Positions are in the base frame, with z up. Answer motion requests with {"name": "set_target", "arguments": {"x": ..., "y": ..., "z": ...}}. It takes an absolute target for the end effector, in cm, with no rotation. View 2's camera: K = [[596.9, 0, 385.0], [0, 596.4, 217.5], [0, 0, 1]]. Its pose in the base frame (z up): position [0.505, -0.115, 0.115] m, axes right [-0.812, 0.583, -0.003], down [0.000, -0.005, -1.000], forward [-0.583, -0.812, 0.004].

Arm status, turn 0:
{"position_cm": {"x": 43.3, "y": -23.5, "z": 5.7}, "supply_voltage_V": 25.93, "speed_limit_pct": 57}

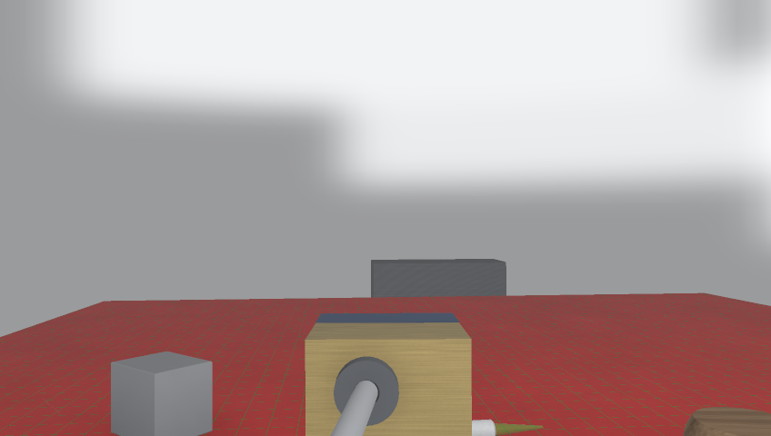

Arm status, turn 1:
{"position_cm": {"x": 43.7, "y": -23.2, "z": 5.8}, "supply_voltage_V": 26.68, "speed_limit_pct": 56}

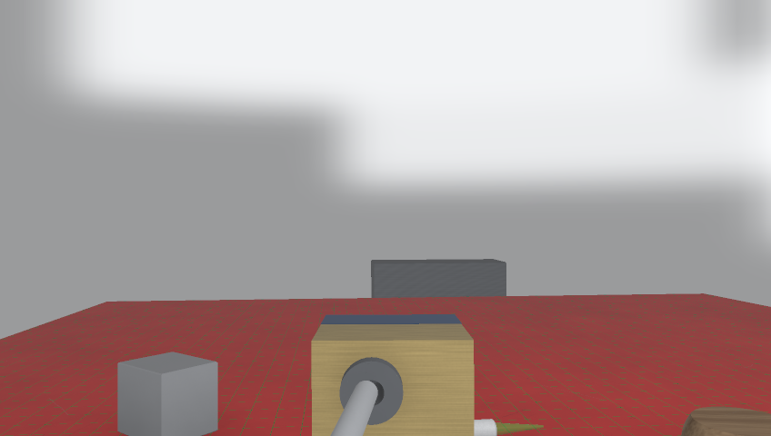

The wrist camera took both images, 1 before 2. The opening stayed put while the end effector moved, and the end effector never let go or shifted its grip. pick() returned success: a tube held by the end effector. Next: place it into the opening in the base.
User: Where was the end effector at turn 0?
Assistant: {"x": 43.3, "y": -23.5, "z": 5.7}
